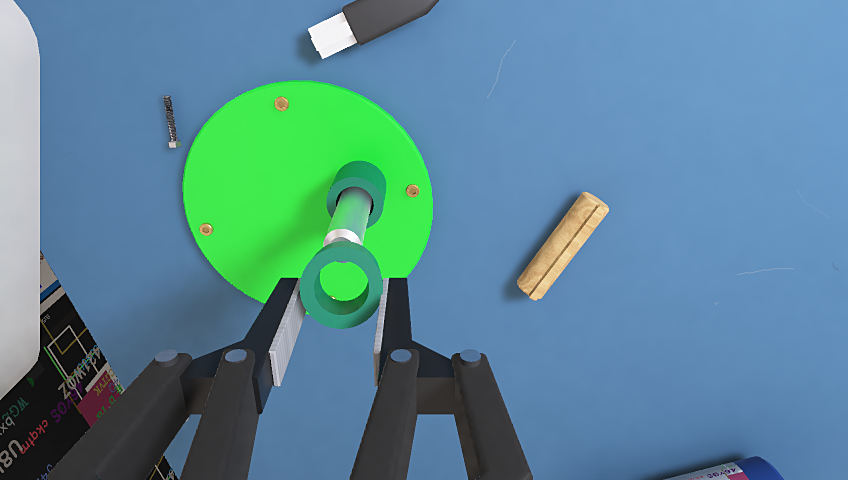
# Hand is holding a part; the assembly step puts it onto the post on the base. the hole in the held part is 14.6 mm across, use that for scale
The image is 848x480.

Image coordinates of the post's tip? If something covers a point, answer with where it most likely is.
[341, 248]
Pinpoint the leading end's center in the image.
[344, 276]
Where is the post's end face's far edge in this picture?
[338, 259]
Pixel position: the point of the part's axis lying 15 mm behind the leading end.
[342, 284]
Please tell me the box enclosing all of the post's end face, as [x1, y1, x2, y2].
[328, 237, 354, 260]
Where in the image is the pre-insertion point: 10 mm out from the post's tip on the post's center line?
[337, 262]
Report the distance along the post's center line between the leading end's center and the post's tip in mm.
13.9 mm
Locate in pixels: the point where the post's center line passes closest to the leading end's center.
[335, 268]
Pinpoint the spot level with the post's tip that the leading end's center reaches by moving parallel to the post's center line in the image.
[349, 256]
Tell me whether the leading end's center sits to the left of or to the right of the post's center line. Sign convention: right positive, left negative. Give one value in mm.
3.2
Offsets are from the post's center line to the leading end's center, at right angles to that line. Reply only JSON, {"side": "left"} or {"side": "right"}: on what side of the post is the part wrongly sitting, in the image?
{"side": "right"}
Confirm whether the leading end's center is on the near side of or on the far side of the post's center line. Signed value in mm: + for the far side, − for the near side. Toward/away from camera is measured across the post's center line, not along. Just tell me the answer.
2.0
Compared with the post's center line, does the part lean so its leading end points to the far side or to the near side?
far side
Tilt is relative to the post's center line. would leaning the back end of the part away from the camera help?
yes
